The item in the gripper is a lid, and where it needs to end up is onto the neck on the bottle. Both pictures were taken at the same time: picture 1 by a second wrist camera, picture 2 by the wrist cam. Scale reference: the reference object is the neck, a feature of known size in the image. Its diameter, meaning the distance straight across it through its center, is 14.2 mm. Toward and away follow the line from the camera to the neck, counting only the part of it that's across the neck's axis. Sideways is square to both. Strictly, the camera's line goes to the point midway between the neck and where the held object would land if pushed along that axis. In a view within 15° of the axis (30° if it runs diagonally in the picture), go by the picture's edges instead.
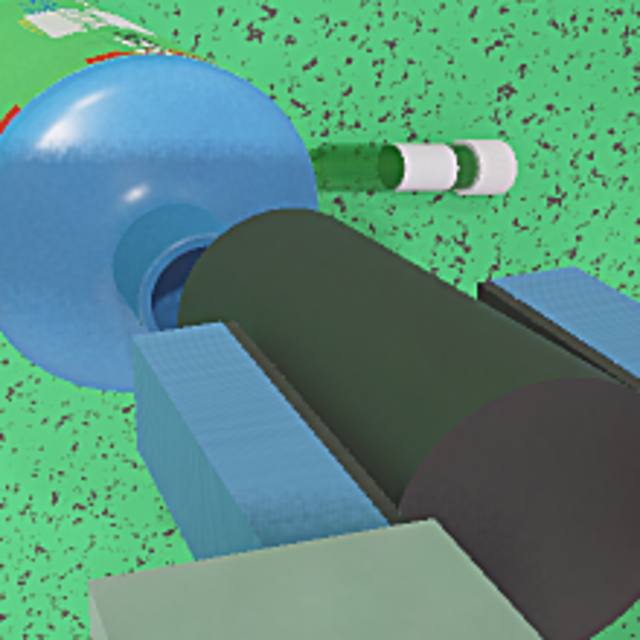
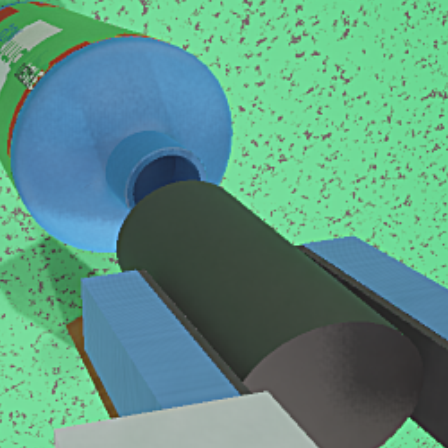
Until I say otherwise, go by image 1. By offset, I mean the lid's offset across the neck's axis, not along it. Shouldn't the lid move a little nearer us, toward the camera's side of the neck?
No

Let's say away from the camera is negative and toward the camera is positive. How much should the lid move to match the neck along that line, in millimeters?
-1 mm

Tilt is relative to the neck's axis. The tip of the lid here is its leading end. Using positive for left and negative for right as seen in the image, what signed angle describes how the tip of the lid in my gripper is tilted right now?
3°

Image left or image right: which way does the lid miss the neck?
Image right

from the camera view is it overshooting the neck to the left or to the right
to the right

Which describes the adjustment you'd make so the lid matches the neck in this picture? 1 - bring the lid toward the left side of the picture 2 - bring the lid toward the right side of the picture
1
